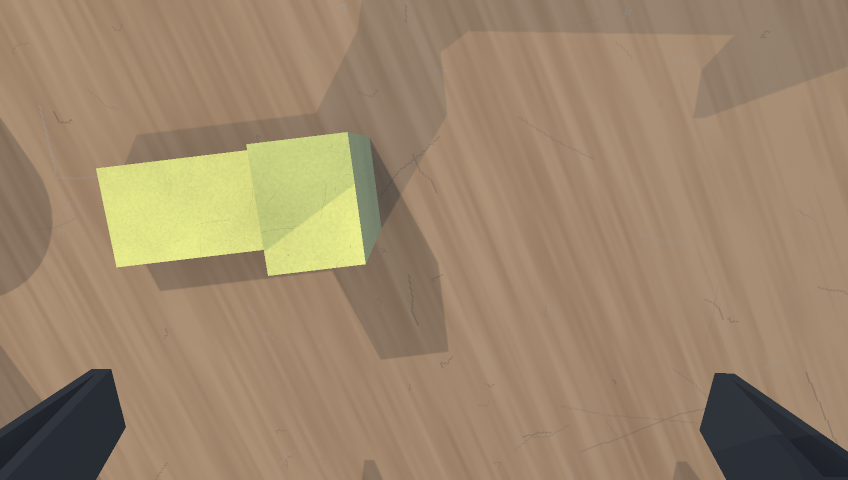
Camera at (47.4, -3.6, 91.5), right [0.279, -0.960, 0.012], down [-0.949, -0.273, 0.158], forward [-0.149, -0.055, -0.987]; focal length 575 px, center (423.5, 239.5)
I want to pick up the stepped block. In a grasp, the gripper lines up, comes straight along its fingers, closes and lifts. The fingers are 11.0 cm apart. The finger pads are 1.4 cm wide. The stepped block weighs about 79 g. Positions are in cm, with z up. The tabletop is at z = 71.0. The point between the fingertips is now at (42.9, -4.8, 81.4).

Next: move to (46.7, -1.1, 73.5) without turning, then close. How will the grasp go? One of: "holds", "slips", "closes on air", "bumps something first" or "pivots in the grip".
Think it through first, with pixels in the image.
Open fingertips: (154, 145) and (510, 149)
Their height above the table: 2.5 cm
Way in: clear.
The fingers overlap it by 4.2 cm from their tips.
Width at the pads: 2.6 cm
Once gripped, the pads press on it head-on.
Weight: about 79 g
Center of mass: (275, 199)
The pads can hold that.
Answer: holds

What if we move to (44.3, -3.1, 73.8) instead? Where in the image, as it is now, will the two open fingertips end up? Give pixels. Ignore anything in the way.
(197, 236) and (550, 240)

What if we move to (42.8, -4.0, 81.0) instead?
(89, 381) and (657, 385)
